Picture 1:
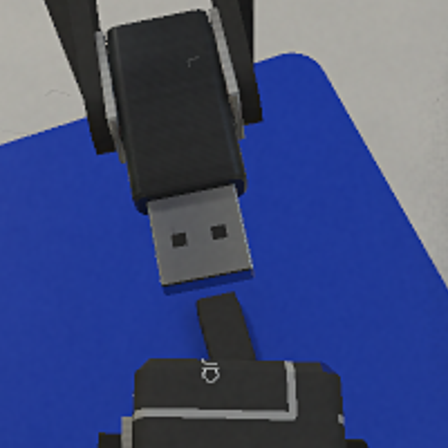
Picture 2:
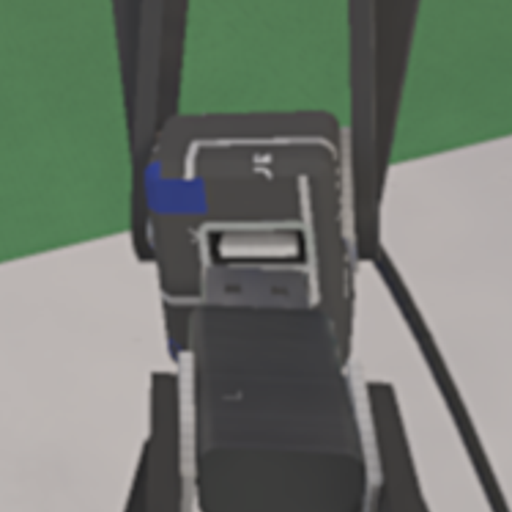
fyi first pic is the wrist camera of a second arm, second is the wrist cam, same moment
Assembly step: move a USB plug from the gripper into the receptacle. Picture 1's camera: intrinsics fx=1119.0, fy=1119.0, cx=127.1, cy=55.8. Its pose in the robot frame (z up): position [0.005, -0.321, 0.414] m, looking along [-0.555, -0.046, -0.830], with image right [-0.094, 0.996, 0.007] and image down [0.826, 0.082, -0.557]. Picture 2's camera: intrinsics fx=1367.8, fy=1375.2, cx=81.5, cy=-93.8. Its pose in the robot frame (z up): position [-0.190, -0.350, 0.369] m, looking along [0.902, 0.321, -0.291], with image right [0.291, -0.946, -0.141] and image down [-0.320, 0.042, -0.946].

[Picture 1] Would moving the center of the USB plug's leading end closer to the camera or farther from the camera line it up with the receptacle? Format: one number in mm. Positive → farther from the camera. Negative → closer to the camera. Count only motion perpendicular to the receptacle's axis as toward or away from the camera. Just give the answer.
2.2

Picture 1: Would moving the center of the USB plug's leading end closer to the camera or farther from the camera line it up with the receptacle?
Farther

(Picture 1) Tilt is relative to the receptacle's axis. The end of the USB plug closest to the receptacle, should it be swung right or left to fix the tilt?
It should be swung left.

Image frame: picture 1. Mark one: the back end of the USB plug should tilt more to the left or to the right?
right

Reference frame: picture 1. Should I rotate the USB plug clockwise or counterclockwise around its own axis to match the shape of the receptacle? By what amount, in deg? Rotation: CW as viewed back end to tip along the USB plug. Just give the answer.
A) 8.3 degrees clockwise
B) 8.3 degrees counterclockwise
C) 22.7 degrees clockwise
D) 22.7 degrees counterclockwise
B

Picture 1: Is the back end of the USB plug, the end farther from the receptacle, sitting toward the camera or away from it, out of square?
Toward the camera

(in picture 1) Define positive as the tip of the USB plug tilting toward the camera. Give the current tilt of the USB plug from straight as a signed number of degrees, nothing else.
-3.4

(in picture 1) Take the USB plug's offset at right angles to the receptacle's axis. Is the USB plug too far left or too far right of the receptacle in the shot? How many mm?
Left, 0.8 mm
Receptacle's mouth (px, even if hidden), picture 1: (216, 382)
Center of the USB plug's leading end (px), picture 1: (208, 283)
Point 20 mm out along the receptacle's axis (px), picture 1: (214, 233)
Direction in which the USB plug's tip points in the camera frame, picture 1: [0.16, 0.86, -0.48]
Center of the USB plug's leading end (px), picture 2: (252, 283)
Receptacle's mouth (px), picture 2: (256, 247)
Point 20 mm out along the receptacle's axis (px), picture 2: (237, 337)
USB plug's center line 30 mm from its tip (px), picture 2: (272, 434)
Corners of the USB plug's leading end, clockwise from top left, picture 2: (202, 264), (304, 268), (302, 303), (200, 299)
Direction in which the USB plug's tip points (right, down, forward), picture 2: [0.06, -0.22, 0.97]
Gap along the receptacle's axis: 12.2 mm
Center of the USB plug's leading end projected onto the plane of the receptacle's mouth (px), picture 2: (262, 232)
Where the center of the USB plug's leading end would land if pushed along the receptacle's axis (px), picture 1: (210, 377)

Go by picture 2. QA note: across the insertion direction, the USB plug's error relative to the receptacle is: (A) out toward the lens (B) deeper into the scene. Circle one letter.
A

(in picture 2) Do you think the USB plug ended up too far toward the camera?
Yes
